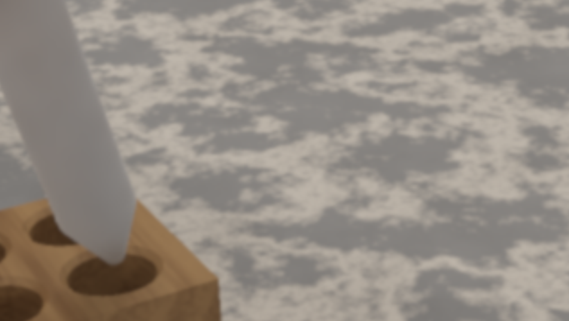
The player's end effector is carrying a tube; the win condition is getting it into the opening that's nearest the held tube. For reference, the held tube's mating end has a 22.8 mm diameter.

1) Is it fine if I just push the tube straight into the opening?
No. Tilt the tube's rear end 11° right and 19° away from the camera, pivoting on its leading end. Move the tube 1.4 mm left. Then slide it straight in.
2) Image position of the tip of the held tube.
(115, 256)
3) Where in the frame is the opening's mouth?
(111, 269)
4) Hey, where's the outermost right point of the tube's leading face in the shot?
(124, 254)
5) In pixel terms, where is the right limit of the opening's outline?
(156, 264)
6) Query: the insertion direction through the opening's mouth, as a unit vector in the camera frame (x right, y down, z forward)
[0.04, 0.94, 0.34]
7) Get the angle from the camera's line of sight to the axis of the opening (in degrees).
61°
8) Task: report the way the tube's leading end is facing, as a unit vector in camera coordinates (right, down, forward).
[0.17, 0.75, 0.63]
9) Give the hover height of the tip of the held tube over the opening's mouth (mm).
4.4 mm
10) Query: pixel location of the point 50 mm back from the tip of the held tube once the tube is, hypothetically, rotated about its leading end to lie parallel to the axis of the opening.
(99, 97)
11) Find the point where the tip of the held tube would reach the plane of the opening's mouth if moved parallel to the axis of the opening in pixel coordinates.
(116, 270)
